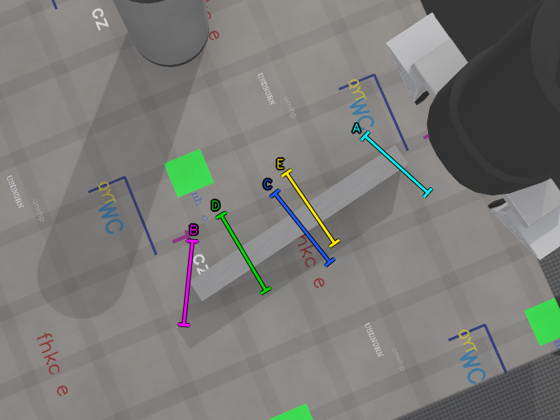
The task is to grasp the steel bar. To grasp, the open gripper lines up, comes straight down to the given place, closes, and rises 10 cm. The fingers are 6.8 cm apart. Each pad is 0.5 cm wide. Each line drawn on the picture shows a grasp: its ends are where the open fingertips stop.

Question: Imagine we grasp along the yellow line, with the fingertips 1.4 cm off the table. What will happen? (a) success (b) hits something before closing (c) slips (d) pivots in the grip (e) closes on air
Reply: a
